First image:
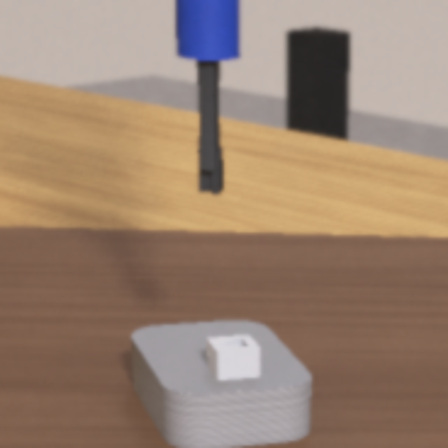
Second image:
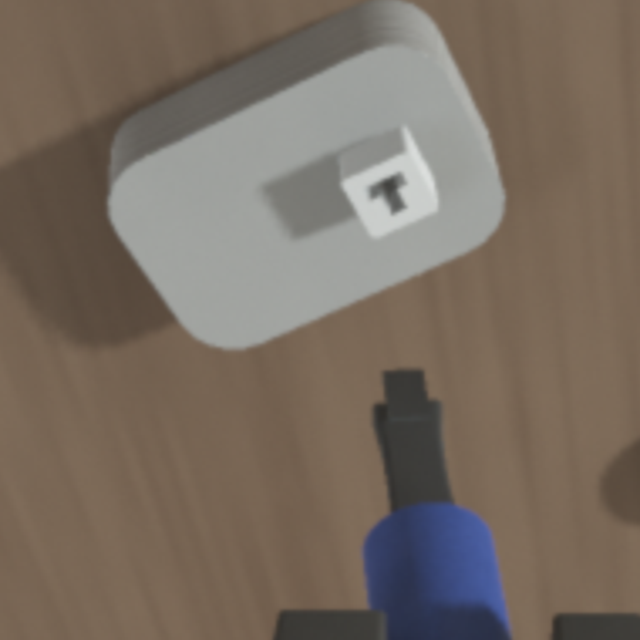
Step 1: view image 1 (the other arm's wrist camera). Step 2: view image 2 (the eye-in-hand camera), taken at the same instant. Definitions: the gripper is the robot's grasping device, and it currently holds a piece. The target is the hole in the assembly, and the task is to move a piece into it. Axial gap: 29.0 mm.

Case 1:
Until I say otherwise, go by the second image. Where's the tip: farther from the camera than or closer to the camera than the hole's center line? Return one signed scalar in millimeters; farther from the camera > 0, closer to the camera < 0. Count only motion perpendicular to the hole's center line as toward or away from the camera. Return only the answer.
+4.2
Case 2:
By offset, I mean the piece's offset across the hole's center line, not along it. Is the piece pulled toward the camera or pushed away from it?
pushed
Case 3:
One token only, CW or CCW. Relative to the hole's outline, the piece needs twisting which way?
CCW
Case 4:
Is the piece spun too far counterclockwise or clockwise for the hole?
Clockwise
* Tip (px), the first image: (210, 192)
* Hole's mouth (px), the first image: (233, 343)
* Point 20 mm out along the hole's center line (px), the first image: (232, 242)
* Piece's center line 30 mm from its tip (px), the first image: (207, 23)
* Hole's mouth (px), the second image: (390, 196)
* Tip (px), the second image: (402, 384)
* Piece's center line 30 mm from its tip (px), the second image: (433, 589)
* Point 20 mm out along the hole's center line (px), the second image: (407, 298)
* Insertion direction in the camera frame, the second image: [-0.10, -0.70, 0.70]
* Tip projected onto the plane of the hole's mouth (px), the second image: (378, 229)
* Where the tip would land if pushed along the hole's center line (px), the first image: (212, 339)
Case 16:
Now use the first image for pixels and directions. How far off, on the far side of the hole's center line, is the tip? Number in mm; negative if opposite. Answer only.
+2.2
